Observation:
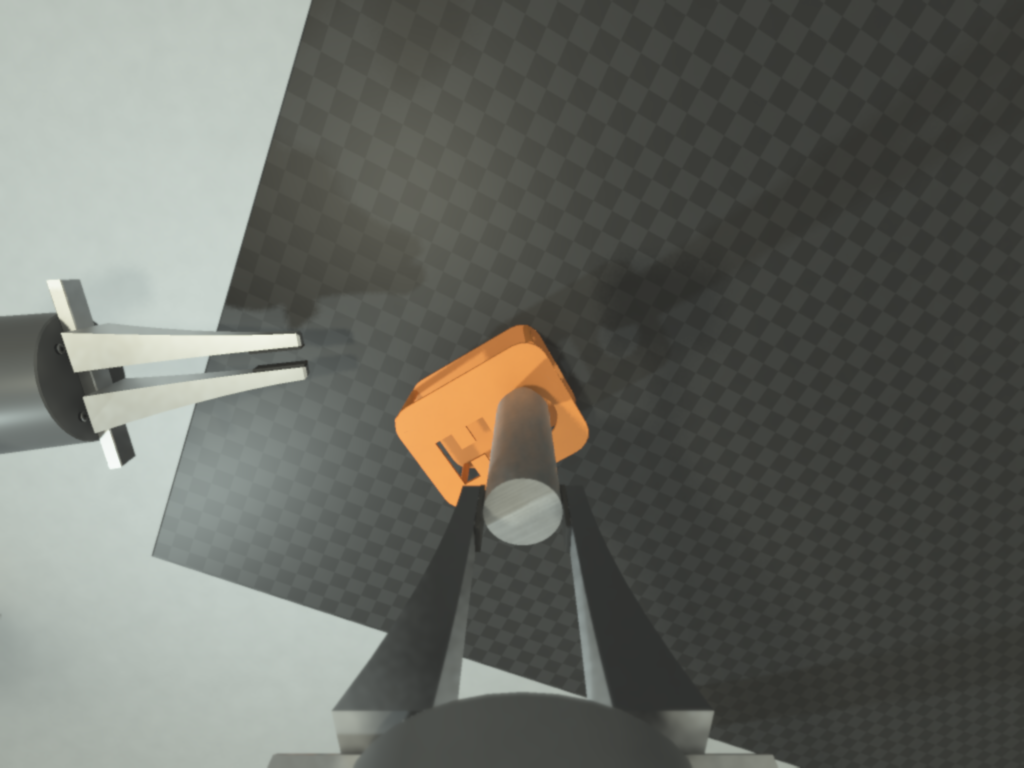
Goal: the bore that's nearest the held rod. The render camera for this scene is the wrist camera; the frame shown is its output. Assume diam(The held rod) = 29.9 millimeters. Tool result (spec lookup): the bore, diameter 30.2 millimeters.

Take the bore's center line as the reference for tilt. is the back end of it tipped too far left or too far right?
left
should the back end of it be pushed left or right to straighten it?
right
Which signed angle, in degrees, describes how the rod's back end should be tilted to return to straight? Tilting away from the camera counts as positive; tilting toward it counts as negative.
-1.7°
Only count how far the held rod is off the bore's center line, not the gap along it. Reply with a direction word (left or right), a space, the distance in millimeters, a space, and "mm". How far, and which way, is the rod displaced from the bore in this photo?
left 5 mm
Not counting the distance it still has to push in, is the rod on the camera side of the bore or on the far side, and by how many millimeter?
On the camera side, 13 mm.
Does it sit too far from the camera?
No.
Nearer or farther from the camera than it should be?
nearer
